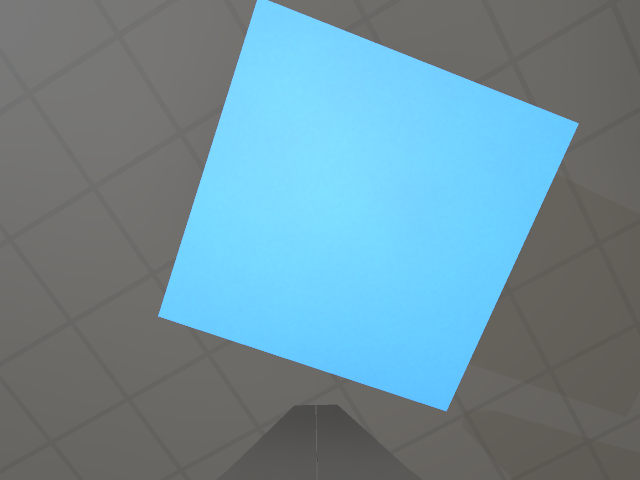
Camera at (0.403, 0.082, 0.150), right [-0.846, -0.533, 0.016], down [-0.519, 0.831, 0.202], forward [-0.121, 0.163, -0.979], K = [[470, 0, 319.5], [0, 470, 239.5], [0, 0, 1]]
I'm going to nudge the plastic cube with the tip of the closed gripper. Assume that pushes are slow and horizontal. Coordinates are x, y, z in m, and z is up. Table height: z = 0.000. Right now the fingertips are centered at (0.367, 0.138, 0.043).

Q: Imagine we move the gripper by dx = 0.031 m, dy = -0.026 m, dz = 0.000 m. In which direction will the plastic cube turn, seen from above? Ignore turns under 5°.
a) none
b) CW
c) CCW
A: b
